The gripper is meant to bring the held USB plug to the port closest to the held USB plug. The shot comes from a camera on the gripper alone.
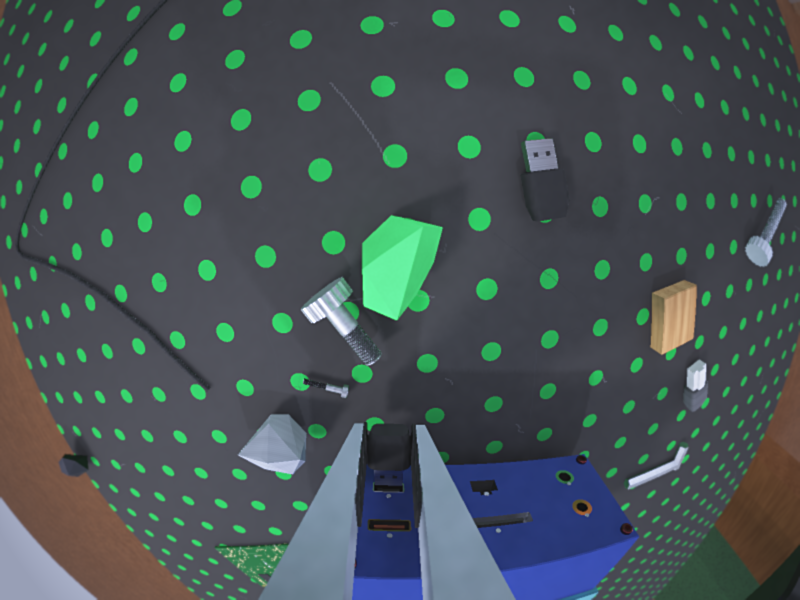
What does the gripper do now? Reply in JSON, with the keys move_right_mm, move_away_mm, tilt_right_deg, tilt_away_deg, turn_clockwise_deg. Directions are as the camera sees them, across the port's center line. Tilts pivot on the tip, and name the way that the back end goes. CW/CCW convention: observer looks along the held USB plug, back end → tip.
{"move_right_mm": 0.3, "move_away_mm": -1.7, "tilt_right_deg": 3, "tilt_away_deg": 1, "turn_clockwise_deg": -1}
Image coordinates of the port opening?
(388, 487)
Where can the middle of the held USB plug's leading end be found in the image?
(388, 481)
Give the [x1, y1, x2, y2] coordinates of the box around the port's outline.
[374, 482, 403, 491]
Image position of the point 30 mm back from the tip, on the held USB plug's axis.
(389, 430)
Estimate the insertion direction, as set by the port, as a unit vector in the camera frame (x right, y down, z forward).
[-0.08, 0.95, 0.29]
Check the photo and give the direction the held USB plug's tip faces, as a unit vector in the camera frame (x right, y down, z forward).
[-0.03, 0.95, 0.30]
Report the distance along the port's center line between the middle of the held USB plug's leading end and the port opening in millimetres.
1.9 mm
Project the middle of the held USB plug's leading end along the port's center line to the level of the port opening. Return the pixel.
(388, 484)
